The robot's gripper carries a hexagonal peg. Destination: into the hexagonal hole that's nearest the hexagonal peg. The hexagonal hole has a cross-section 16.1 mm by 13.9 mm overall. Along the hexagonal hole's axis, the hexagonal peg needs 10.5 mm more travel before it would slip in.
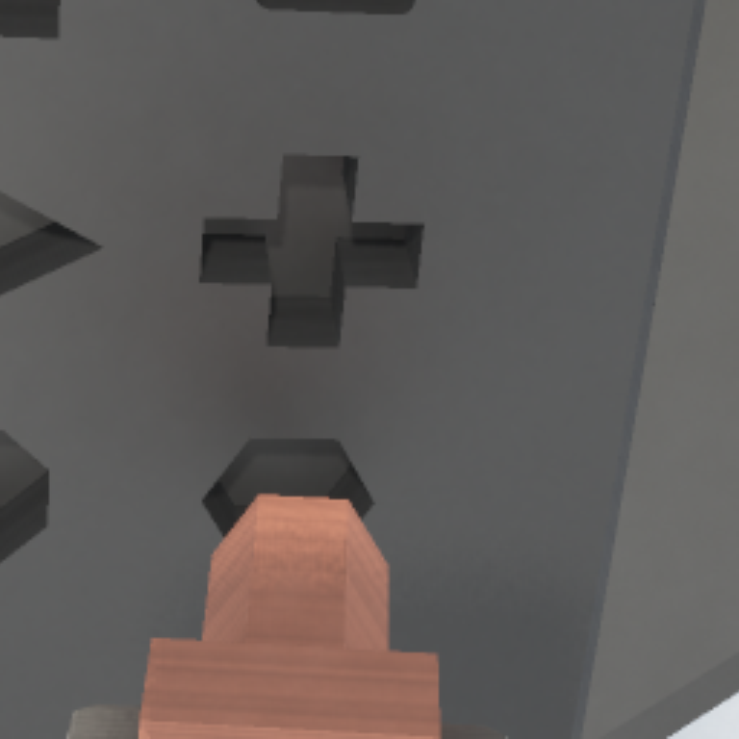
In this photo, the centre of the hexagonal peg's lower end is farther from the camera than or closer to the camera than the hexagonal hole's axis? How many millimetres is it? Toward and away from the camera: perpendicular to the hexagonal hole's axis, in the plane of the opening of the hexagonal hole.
1.5 mm closer
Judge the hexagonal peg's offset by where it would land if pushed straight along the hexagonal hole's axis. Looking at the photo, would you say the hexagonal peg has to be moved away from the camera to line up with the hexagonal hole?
Yes
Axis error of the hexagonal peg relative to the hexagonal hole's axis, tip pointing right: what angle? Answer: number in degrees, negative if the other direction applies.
7
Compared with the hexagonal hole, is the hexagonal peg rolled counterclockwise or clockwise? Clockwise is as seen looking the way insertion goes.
counterclockwise
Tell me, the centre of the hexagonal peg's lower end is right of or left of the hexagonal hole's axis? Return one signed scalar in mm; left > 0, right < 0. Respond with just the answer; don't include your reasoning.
-0.4
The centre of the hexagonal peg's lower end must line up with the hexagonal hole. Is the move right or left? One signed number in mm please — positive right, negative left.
-0.4
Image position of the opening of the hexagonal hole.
x=288, y=502
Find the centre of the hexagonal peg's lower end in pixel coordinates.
x=299, y=560
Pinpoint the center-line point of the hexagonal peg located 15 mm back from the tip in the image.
x=293, y=676
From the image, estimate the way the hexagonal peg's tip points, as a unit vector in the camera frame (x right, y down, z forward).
[0.02, -0.41, 0.91]
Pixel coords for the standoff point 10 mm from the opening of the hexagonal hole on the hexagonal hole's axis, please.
x=296, y=570
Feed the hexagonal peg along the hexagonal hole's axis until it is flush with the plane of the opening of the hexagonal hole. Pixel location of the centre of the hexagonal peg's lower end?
x=290, y=488
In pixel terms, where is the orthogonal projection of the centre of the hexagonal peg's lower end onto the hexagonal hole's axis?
x=297, y=574
